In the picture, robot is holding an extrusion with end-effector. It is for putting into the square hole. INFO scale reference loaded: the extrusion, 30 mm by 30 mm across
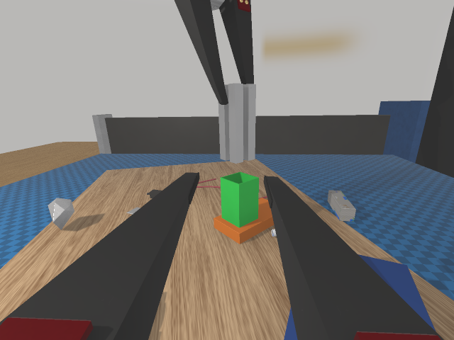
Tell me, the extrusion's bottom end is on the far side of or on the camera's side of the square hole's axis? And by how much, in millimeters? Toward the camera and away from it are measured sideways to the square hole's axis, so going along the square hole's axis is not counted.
Can't tell exactly from this view: somewhere between 5 mm to the camera's side and 11 mm to the far side. I'd look again from closer, or from another side.
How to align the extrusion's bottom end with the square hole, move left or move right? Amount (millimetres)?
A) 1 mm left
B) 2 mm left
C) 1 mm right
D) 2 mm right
D
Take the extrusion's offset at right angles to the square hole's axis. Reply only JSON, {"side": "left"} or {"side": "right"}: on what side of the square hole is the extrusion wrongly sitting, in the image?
{"side": "left"}
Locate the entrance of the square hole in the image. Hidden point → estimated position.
(239, 177)
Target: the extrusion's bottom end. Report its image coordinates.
(237, 159)
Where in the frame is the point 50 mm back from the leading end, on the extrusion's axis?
(237, 116)
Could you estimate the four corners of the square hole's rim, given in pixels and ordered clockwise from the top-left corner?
(221, 177), (240, 172), (257, 177), (238, 183)
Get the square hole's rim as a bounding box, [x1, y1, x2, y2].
[221, 172, 257, 183]
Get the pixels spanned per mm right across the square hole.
0.8
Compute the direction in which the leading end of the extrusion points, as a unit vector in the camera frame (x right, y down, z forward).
[0.02, 0.95, 0.31]
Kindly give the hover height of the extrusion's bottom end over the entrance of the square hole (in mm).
21 mm
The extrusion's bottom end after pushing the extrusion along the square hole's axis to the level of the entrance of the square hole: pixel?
(237, 175)
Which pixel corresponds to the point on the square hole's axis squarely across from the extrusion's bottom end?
(239, 160)
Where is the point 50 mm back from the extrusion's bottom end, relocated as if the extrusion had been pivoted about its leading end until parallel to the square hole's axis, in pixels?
(237, 116)
